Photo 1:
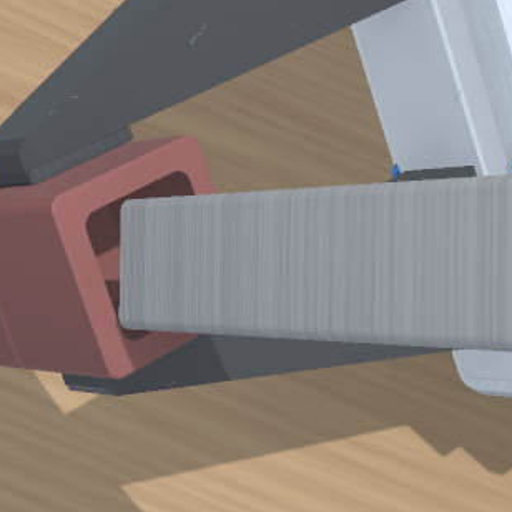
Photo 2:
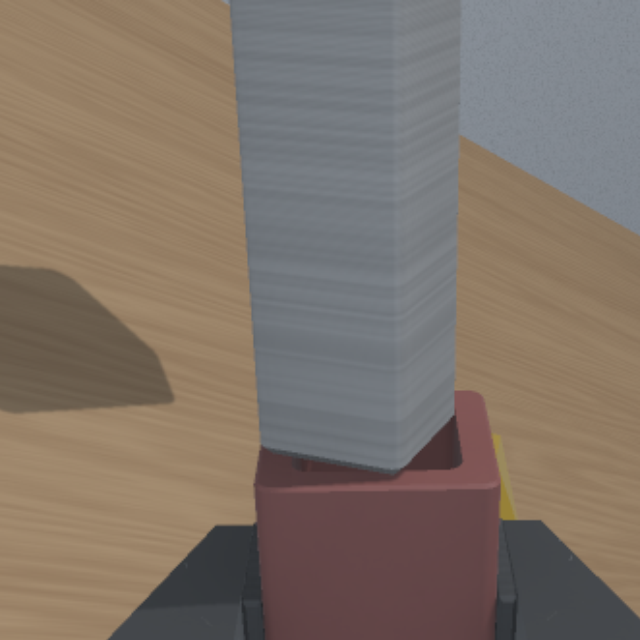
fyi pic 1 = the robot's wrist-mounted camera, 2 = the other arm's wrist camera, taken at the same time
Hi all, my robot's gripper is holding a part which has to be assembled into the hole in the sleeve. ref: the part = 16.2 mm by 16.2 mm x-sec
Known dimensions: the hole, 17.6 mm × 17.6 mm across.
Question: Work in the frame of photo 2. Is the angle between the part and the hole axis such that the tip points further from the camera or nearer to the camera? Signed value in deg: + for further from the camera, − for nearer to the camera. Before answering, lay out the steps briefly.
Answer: If it were straight, the part would be seen about 66° from end-on
It's seen about 66° from end-on
Its rear end leans 66 - 66 = 0°
Answer: 0
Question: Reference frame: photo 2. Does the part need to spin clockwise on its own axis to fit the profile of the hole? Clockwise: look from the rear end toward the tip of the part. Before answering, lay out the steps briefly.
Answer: Across its tip, its midline runs from (301, 427) to (420, 447)
Matched to the hole, that would run from (294, 438) to (425, 436)
So it's rolled about 24° clockwise
Answer: no
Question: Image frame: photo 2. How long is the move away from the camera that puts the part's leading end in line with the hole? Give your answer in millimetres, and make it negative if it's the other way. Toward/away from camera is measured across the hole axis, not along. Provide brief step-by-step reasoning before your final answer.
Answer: Photo 2: tip at (359, 437), hole at (376, 435)
Photo 1: tip at (166, 265), hole at (156, 254)
Let g be the gap along the axis, d the offset away from photo 2's camera, and s the offset to the right in photo 2
s ≈ -1.8 mm
In photo 2 it looks -0.2 mm out along the axis: 0.91 g + 0.41 d = -0.2
In photo 1 it looks 1.3 mm out along the axis: 0.6 g - 0.74 d - 0.31 s = 1.3
Solving: g = 0.2 mm, d = -0.9 mm
Answer: 0.9
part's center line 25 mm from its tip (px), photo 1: (300, 265)
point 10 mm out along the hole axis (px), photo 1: (206, 254)
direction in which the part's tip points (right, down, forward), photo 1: [-0.52, 0.03, 0.85]
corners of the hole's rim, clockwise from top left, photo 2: (298, 404), (453, 401), (464, 469), (290, 472)
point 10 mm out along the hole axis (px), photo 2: (375, 345)
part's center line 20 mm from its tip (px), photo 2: (355, 250)
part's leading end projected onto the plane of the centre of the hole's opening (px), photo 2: (359, 438)
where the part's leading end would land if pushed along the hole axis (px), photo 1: (165, 265)
